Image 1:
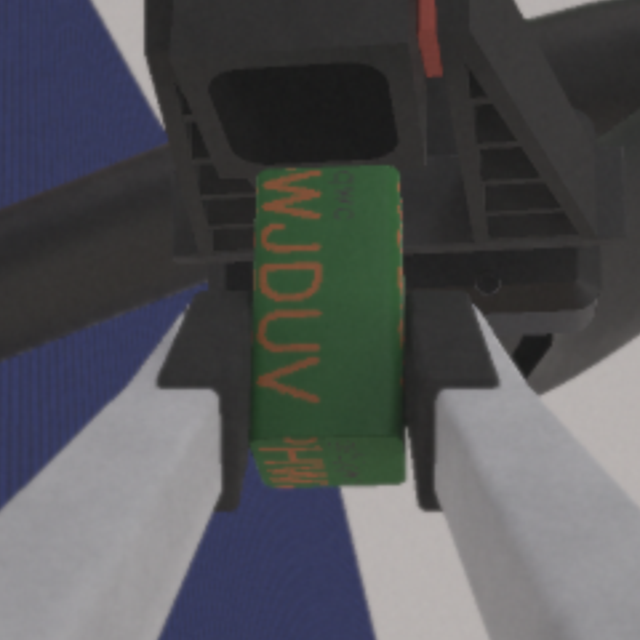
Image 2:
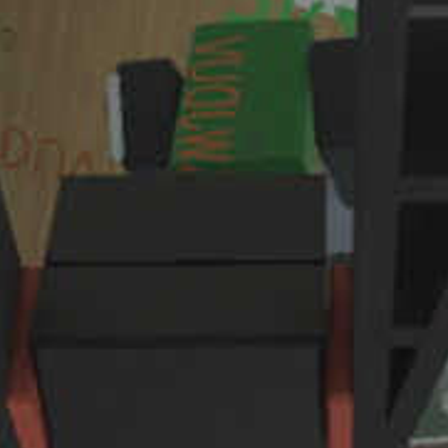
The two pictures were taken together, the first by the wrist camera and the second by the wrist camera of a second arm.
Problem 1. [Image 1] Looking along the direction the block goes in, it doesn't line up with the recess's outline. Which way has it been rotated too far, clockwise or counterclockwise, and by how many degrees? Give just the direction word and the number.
clockwise 3.6
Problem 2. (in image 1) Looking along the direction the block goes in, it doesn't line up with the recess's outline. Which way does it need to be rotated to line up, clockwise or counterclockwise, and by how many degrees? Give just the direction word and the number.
counterclockwise 3.6
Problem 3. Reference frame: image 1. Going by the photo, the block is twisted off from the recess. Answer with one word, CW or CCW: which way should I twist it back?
CCW
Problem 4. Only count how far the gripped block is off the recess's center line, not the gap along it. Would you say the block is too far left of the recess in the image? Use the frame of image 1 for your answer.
No
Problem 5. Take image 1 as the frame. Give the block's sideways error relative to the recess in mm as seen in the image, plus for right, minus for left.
+3.1 mm
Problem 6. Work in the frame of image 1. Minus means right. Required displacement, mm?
3.1 mm
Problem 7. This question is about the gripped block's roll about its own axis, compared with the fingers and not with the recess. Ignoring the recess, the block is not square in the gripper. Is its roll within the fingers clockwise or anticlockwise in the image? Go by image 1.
Anticlockwise
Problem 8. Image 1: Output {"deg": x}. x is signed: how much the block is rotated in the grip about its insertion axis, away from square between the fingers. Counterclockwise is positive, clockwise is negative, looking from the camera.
{"deg": 3.8}
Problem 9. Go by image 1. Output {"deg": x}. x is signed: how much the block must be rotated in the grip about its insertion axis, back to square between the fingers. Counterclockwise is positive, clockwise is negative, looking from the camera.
{"deg": -3.8}
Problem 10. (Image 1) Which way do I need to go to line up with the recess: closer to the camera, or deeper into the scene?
Deeper into the scene.
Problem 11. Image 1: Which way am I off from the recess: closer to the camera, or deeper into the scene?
Closer to the camera.
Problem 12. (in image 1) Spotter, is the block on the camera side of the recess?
Yes
